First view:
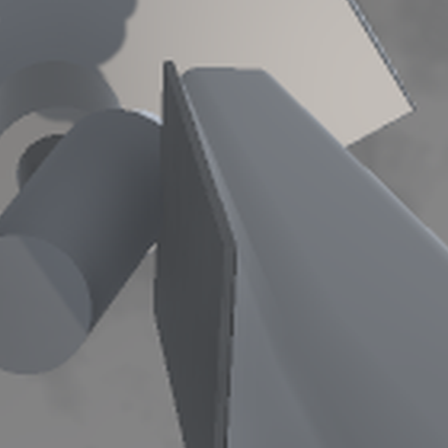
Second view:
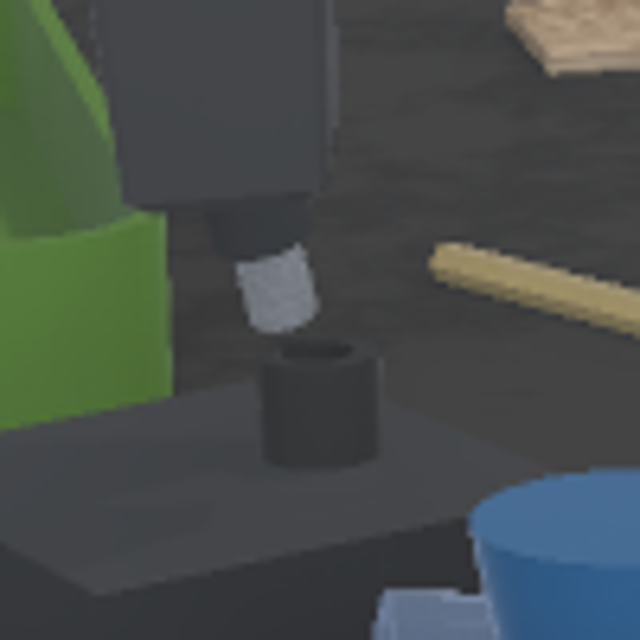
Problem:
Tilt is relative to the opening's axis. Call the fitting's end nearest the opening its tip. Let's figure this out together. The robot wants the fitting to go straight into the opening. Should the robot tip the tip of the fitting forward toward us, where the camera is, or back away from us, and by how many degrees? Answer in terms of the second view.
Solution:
Forward toward us, 14 degrees.
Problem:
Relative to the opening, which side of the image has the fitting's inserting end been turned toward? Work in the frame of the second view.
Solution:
Right
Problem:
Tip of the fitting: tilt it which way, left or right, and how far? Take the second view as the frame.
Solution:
11° to the left
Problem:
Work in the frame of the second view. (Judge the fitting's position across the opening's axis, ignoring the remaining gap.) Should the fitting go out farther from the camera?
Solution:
No
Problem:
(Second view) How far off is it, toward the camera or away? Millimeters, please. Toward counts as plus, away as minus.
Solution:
-5.7 mm
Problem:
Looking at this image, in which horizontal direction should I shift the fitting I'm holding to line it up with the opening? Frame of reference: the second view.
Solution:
To the right.
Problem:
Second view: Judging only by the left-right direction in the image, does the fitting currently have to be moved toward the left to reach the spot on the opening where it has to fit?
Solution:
No
